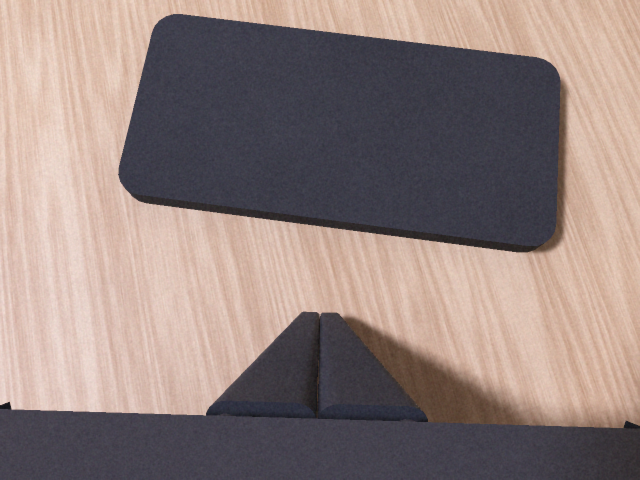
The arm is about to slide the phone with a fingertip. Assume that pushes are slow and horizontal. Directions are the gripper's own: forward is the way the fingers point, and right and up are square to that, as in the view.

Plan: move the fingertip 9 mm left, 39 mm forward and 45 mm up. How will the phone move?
It slides, and turns clockwise by about 15° (seen from above).
